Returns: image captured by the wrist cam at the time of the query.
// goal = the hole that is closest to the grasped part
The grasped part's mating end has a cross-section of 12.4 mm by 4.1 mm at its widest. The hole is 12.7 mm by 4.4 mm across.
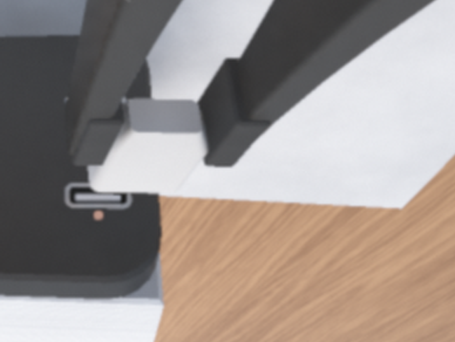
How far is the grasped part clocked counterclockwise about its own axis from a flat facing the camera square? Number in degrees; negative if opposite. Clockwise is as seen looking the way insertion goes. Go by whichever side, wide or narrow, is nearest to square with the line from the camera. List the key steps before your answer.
Across its tip, its midline runs from (95, 183) to (154, 184)
Square to the camera, that would run from (98, 168) to (151, 199)
So it's rolled about 33° counterclockwise
So: +33

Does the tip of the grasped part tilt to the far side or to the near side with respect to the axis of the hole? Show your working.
Tip at (125, 183)
30 mm back along its center line: (164, 117)
If it were straight, that would be at (134, 101)
The difference has a component of 11.4 px to the near side
At about 4.71 px/mm, that's 11.4 / 4.71 = 2.4 mm
Its back end leans asin(2.4 / 30) = 5° that way, so its tip points to the far side
So: Far side

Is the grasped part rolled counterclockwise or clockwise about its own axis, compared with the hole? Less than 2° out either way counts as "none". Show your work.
Across its tip, its midline runs from (95, 183) to (154, 184)
Matched to the hole, that would run from (95, 181) to (154, 186)
So it's rolled about 4° counterclockwise
So: Counterclockwise

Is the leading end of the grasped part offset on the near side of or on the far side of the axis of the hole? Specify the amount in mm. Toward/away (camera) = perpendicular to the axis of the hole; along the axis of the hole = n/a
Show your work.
Tip at (125, 183), hole at (97, 195)
Gap along the axis ≈ 11.7 mm
Pushed straight in, it lands at (121, 209)
Its miss has a component of 11.1 px to the near side
Scale that way ≈ 3.99 px/mm
Offset = 11.1 / 3.99 = 2.8 mm
So: Near side, 2.8 mm

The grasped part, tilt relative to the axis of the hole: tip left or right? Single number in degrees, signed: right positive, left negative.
-10

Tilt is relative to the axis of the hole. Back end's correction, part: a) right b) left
b
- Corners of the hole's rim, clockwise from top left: (69, 186), (126, 187), (127, 204), (69, 203)
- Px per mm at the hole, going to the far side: 3.9
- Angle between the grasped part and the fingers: 0°
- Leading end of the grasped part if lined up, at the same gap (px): (99, 169)
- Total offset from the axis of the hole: 6.1 mm
